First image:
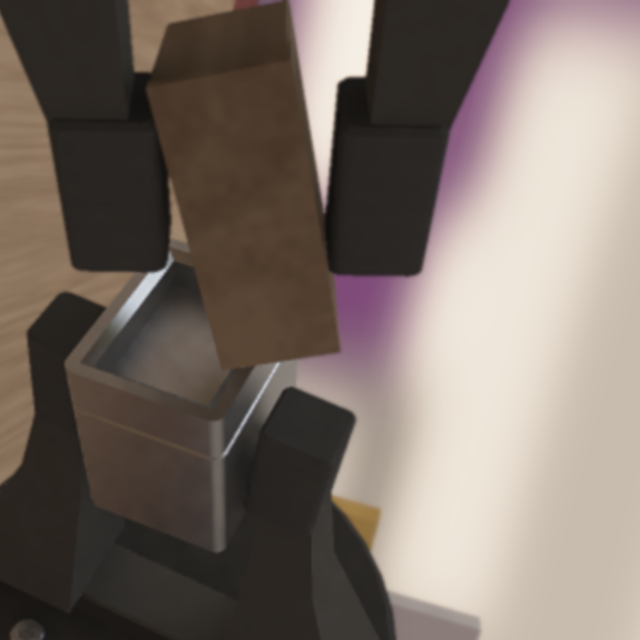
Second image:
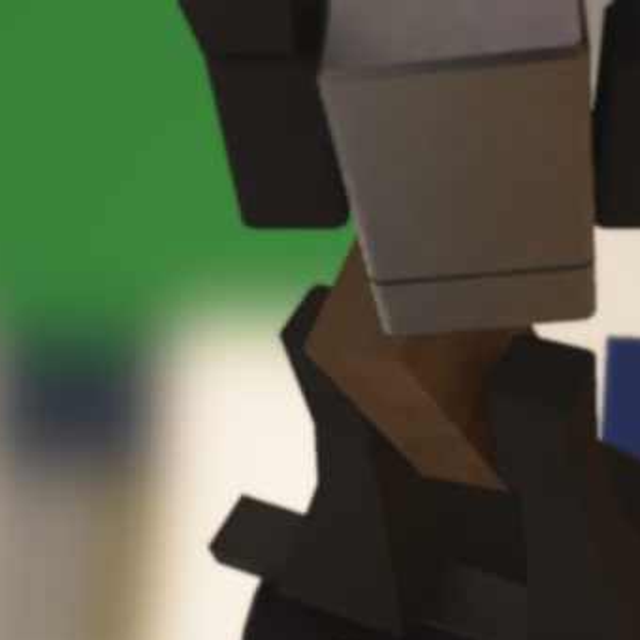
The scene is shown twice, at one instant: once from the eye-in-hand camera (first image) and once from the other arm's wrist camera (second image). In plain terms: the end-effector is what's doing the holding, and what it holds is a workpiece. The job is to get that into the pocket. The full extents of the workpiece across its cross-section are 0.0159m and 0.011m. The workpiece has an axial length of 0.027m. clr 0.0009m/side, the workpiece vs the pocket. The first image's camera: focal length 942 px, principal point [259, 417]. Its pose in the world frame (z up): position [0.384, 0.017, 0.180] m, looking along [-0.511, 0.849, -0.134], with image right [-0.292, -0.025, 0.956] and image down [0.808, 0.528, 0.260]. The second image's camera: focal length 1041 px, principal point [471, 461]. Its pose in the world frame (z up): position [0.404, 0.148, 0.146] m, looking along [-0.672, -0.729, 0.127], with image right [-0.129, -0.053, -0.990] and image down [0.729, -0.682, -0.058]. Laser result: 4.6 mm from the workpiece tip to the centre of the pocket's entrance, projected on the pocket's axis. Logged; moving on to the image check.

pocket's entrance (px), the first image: [189, 321]
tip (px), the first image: [281, 317]
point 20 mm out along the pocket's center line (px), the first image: [180, 158]
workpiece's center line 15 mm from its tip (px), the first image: [251, 174]
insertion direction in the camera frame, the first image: [-0.02, 0.64, 0.77]
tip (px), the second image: [382, 279]
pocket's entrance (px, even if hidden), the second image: [487, 233]
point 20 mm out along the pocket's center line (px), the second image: [507, 381]
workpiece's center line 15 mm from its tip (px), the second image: [448, 365]
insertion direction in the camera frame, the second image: [-0.11, -0.58, -0.80]
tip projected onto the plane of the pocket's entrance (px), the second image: [372, 241]
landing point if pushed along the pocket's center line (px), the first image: [279, 350]

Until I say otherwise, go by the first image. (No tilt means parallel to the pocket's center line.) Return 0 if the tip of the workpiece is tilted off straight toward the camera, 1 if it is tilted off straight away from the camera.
0

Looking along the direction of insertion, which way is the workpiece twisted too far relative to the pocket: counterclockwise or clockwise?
counterclockwise

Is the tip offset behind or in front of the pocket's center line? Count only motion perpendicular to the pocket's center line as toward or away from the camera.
in front

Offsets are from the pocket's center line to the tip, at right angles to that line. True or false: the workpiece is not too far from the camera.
True

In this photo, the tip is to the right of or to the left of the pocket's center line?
right
